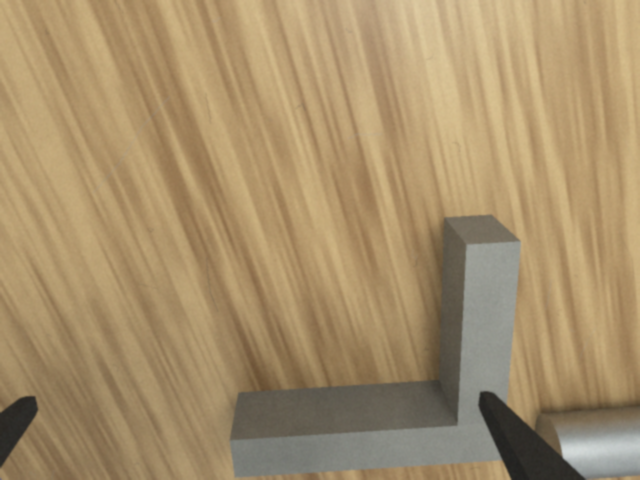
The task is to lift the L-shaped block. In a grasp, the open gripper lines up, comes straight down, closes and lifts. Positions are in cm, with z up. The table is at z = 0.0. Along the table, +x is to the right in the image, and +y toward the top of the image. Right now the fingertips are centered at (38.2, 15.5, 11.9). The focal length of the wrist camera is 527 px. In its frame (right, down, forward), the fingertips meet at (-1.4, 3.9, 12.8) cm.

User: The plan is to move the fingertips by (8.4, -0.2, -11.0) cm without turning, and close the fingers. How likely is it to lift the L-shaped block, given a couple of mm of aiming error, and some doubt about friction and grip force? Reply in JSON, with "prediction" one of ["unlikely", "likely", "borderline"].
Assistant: {"prediction": "likely"}
